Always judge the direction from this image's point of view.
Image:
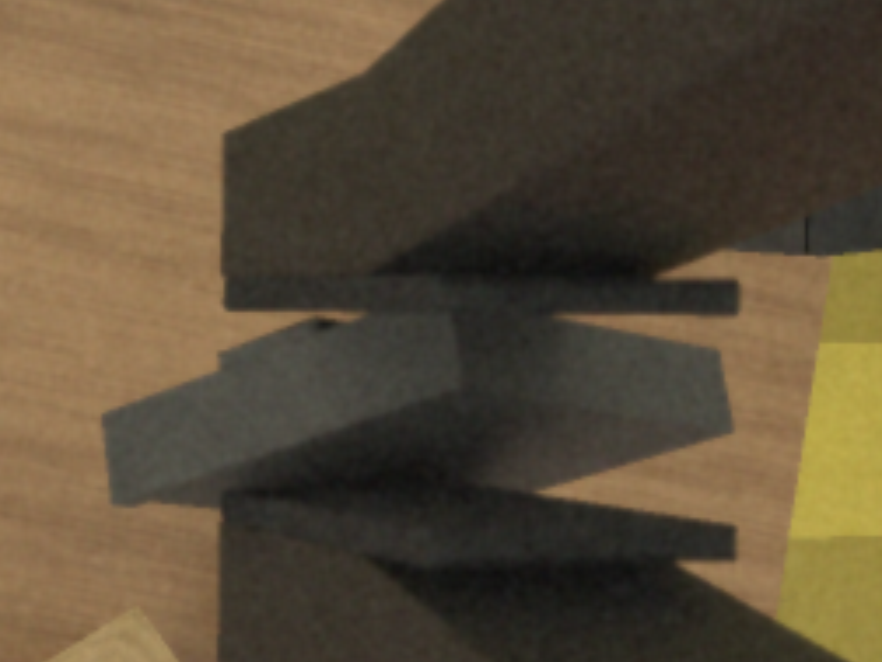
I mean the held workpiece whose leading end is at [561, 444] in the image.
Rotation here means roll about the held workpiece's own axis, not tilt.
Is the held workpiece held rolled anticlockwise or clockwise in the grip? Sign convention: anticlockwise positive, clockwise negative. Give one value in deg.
17
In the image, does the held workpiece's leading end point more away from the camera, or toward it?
away
